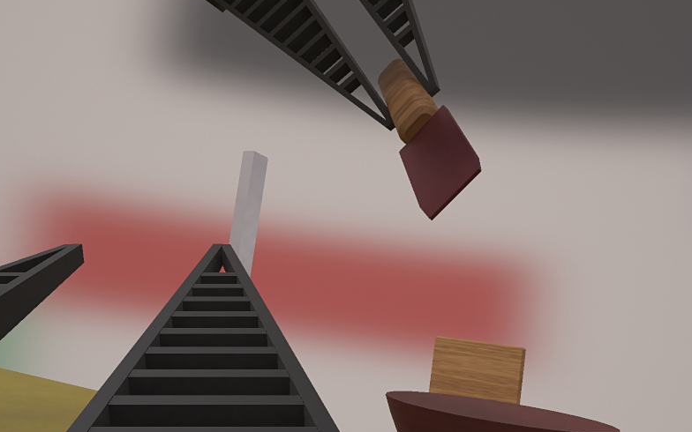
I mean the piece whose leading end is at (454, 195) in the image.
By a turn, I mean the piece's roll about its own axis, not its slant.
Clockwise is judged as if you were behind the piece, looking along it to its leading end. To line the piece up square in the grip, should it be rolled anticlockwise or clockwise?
anticlockwise
